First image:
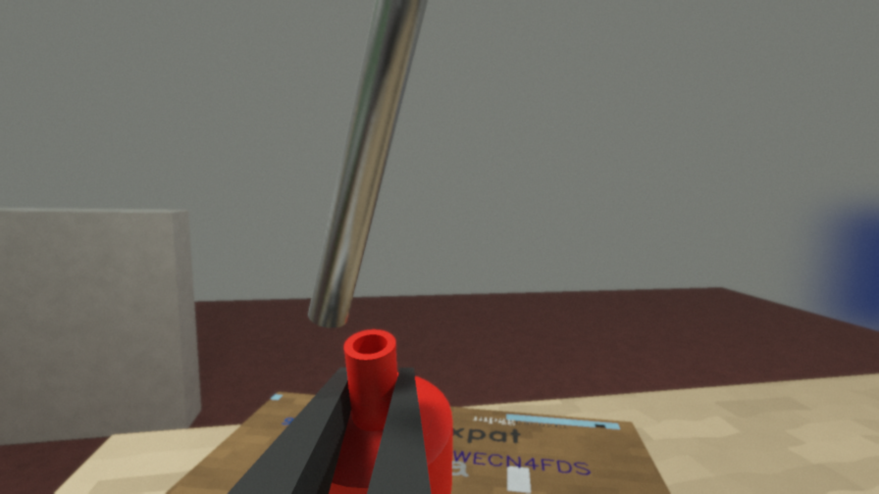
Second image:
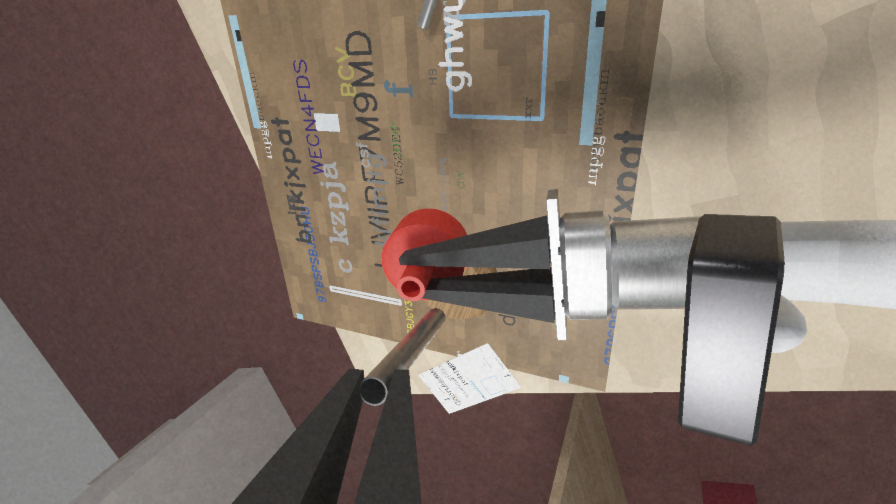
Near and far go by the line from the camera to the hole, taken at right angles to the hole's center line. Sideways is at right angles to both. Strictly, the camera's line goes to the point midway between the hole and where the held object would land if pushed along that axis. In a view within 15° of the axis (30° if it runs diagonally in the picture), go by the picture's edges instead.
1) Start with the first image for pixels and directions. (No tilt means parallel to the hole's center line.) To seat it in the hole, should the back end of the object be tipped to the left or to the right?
left

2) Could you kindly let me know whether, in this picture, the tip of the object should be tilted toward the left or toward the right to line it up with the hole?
The tip should be tilted toward the right.

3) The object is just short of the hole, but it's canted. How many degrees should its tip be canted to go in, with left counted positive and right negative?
-17°

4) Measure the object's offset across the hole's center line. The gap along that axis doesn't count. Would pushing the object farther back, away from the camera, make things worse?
No

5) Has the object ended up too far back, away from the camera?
No

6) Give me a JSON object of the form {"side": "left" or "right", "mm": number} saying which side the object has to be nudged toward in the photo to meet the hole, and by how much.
{"side": "right", "mm": 11.9}

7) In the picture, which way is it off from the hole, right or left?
left
